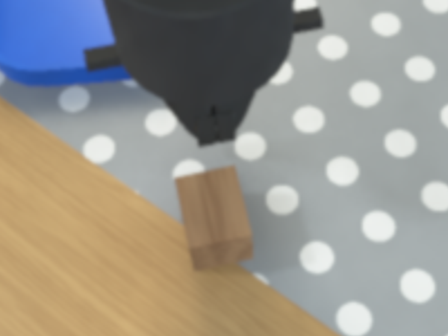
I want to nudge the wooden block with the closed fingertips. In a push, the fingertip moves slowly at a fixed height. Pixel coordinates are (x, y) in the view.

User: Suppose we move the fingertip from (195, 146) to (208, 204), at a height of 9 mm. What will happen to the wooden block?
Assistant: It slides along with almost no turn.
